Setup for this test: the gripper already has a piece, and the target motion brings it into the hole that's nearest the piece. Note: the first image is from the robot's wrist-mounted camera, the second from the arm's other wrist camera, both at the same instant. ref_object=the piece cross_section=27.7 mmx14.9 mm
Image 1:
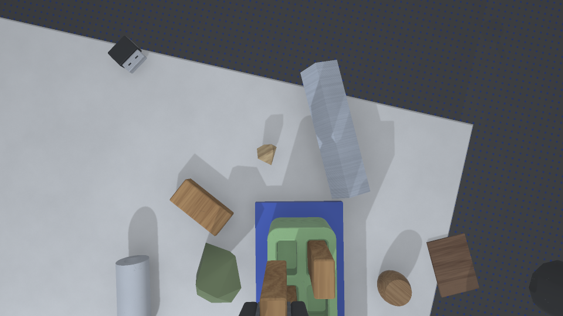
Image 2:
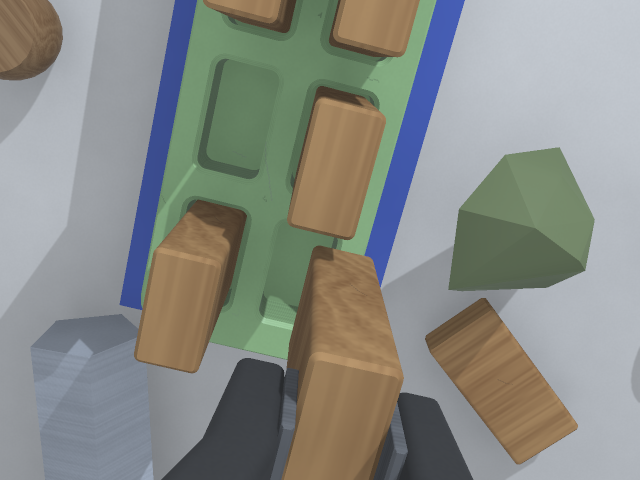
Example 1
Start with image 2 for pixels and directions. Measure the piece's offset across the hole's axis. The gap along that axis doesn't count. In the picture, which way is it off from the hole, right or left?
right
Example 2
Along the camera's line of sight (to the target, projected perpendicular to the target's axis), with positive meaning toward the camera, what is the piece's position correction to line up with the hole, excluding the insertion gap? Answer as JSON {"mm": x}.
{"mm": -3.3}
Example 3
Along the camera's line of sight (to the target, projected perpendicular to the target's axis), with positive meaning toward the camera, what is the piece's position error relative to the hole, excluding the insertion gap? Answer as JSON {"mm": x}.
{"mm": 3.3}
